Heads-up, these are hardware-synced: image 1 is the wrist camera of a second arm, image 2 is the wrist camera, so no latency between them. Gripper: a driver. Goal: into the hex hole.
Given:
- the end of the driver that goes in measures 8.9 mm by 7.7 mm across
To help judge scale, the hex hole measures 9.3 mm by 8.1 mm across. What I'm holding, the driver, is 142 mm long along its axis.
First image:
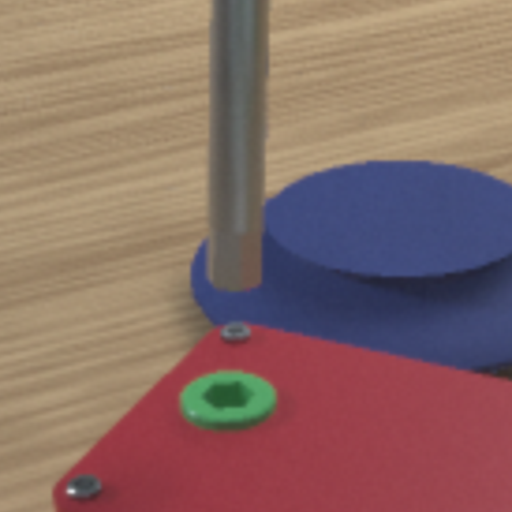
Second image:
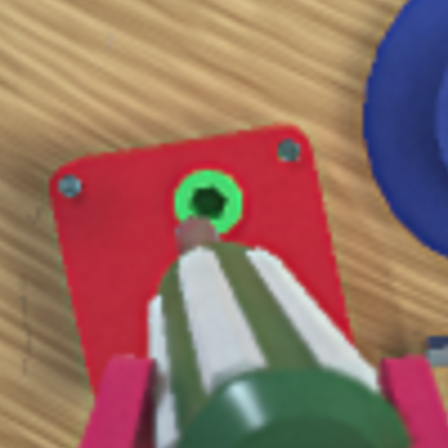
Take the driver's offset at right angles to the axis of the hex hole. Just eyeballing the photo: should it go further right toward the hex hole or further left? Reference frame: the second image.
It should go further right.
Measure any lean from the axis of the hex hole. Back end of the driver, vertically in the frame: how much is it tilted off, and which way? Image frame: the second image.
2°, up
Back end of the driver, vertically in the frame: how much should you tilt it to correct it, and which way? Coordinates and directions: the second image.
2°, down
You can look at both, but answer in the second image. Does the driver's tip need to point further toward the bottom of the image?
No
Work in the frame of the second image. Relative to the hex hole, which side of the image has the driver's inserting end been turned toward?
Left
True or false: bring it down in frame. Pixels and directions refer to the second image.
False
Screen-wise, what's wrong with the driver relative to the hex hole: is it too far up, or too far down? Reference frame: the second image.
It's too far down on the screen.
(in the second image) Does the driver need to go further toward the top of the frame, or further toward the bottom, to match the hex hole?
Further toward the top
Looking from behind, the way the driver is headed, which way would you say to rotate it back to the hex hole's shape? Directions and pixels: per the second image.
Counterclockwise.
